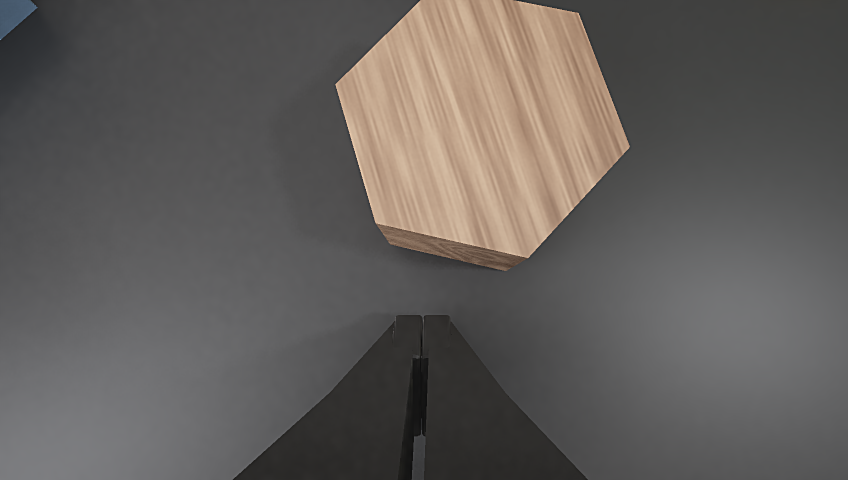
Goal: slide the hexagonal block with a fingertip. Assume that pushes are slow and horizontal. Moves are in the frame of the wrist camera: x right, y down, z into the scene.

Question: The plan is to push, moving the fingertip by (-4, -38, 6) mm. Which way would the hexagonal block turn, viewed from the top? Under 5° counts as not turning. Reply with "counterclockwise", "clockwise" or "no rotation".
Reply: clockwise
